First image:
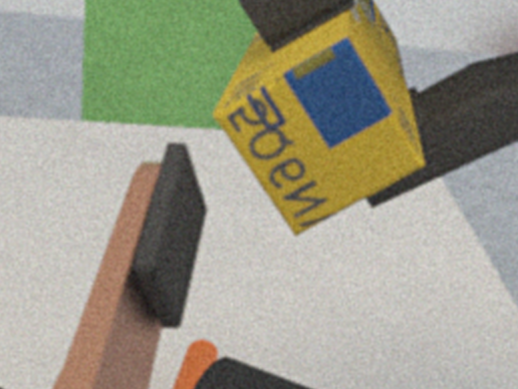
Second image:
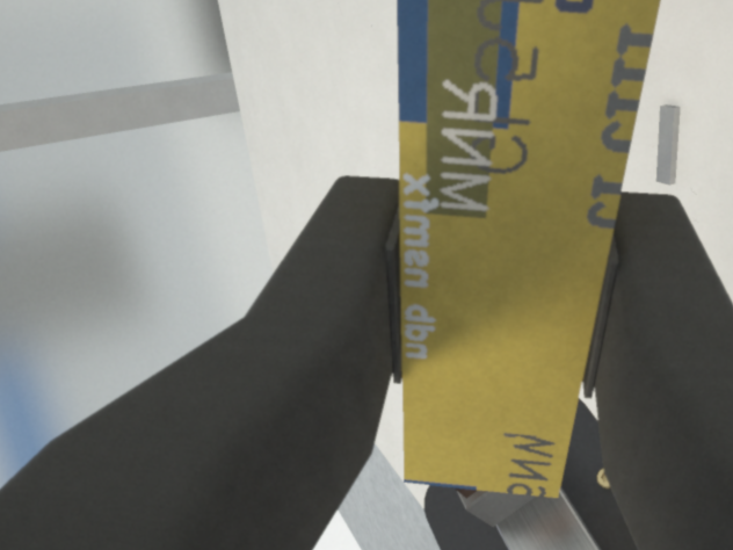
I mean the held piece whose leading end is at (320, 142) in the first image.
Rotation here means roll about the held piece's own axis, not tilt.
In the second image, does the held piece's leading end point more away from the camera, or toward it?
Away
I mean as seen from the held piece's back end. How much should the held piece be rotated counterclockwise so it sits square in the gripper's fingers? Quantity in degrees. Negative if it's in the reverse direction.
0
